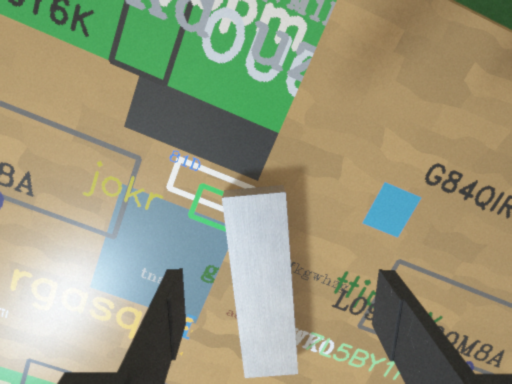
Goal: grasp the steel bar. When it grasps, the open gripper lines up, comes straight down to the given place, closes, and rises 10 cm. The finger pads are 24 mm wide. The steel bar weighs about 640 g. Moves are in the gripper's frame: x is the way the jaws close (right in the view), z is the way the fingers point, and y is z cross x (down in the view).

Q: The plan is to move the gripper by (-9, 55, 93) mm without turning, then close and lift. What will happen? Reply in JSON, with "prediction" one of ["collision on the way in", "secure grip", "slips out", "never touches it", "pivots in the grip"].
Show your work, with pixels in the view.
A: Open fingertips: (203, 285) and (306, 285)
Their height above the table: 6 mm
Way in: clear.
The fingers overlap it by 10 mm from their tips.
Width at the pads: 39 mm
Once gripped, the pads press on it head-on.
Weight: about 640 g
Center of mass: (263, 286), 0 mm horizontally from the middle of where it's gripped
The pads can hold that.
Answer: {"prediction": "secure grip"}

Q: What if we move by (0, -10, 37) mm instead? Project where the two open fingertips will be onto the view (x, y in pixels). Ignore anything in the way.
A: (199, 230) and (349, 231)

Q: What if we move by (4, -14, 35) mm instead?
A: (208, 223) and (361, 224)
